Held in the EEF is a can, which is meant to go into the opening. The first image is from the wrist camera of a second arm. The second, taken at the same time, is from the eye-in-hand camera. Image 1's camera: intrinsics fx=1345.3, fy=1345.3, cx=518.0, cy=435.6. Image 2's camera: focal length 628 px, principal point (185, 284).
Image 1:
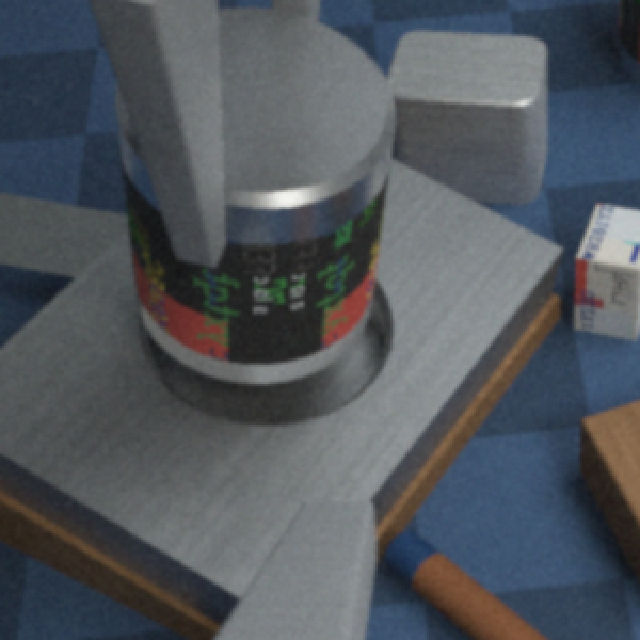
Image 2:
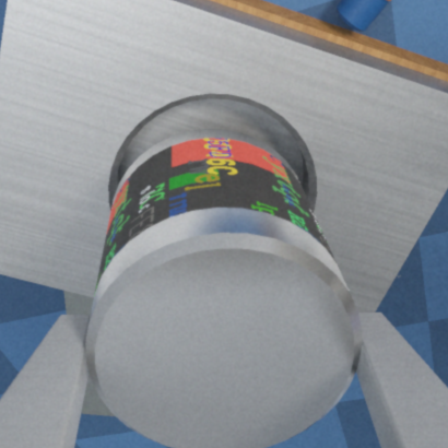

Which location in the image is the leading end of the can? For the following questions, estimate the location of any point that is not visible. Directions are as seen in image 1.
(256, 292)
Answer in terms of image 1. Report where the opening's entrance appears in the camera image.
(268, 322)
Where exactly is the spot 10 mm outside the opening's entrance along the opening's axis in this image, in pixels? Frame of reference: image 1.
(267, 296)
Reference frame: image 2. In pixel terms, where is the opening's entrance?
(212, 197)
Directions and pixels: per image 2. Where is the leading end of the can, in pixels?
(208, 221)
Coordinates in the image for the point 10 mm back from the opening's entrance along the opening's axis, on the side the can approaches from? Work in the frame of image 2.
(213, 213)
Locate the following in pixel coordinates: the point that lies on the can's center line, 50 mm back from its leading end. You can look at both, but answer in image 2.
(220, 324)
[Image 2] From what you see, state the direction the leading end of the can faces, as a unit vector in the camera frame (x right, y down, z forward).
[-0.02, -0.52, 0.85]
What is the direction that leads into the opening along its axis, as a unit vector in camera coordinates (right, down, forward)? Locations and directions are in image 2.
[0.00, -0.55, 0.84]
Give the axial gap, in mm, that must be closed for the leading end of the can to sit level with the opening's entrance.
8.6 mm
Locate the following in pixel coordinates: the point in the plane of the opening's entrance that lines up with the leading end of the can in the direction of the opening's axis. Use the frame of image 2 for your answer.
(207, 208)
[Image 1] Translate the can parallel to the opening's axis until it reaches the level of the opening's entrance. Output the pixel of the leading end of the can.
(256, 315)
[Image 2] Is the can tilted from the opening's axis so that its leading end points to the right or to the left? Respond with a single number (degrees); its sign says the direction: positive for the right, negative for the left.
-1
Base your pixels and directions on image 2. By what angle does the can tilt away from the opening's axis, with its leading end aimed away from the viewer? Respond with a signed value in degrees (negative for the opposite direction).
2
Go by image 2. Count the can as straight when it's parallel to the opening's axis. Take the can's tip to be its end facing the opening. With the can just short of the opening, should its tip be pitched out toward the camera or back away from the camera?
Out toward the camera
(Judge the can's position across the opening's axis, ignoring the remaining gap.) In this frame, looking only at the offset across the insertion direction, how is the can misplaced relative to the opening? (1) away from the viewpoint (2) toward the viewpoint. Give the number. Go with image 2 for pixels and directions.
1
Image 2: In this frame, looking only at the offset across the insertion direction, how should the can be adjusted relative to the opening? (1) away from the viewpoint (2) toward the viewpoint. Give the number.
2
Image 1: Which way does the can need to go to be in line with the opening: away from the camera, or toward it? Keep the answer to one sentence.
It needs to go toward the camera.
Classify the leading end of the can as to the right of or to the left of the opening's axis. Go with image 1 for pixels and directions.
Left
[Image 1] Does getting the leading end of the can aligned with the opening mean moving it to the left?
No
